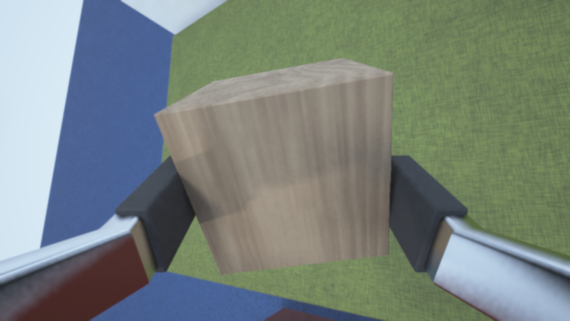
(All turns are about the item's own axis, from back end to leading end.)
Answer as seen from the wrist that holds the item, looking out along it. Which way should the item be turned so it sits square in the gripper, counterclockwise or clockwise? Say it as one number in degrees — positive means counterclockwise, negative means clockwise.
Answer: -10
